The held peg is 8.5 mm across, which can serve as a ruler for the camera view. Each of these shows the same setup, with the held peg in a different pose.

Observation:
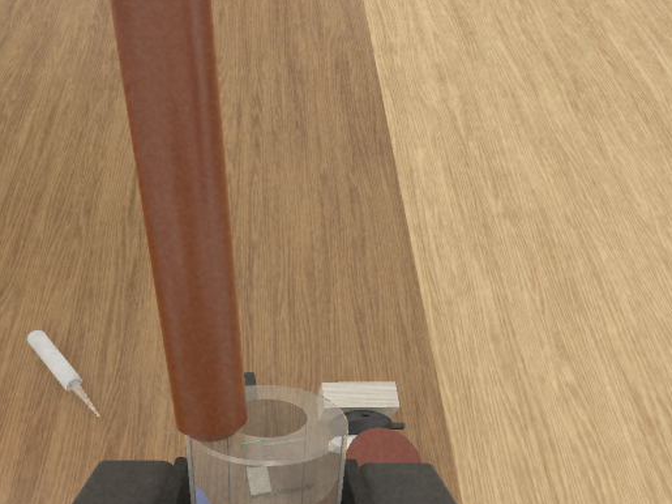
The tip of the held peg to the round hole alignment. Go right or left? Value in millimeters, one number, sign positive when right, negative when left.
7
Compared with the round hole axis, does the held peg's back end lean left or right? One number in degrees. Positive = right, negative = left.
-4
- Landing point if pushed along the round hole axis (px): [213, 433]

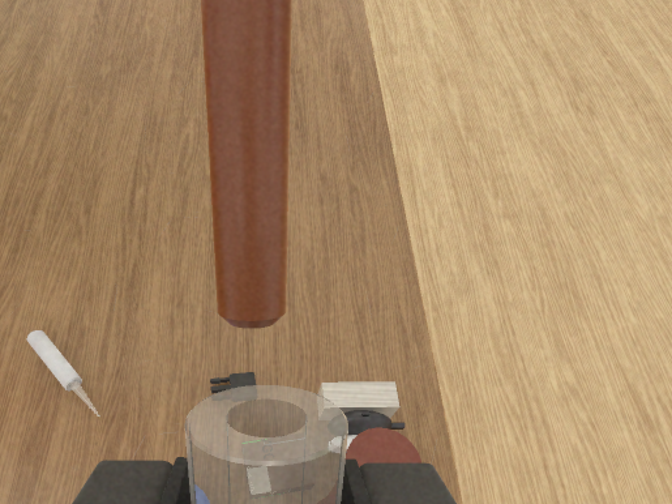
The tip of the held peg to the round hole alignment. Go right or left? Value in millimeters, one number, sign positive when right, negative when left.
2
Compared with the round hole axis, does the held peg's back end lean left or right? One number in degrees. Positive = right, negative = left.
-1
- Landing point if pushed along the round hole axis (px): [252, 404]

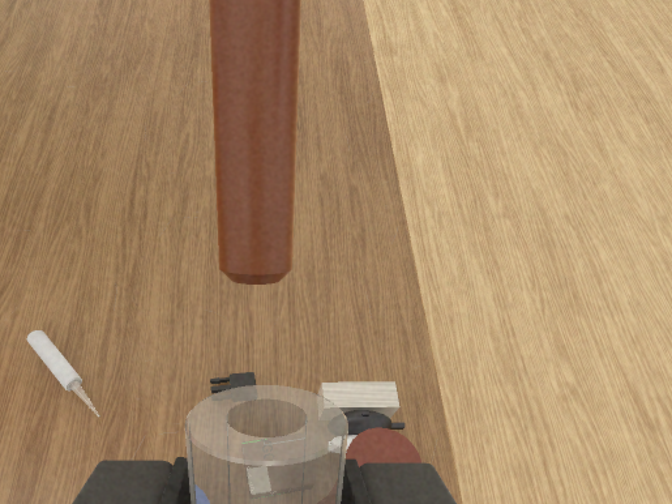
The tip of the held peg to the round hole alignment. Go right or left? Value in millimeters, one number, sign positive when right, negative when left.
1
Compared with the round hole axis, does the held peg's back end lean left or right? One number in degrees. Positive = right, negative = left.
0
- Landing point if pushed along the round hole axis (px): [255, 408]

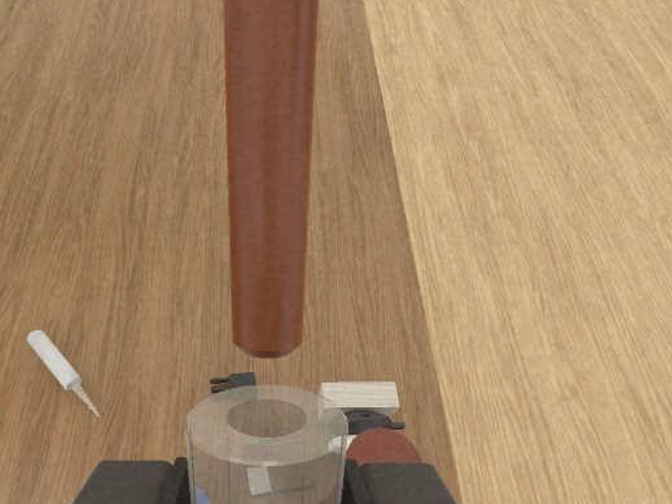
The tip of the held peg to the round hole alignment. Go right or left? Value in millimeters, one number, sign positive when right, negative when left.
0
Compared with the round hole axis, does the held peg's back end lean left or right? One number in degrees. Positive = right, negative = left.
0
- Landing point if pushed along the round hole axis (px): [266, 416]

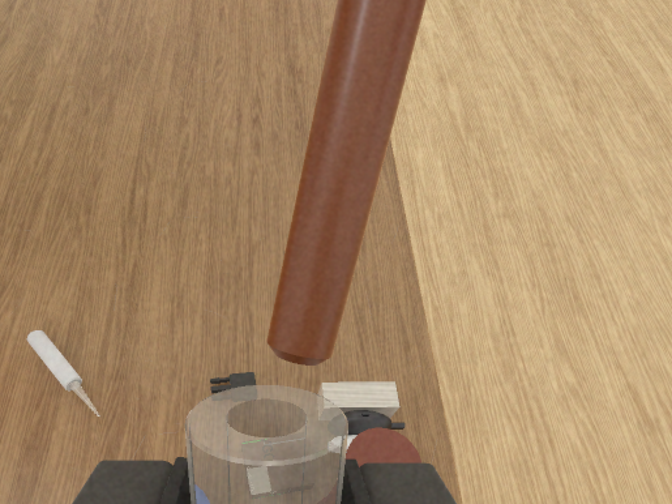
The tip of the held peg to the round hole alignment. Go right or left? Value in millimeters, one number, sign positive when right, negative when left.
-4
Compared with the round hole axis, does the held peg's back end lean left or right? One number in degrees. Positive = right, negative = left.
11
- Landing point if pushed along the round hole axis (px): [294, 408]
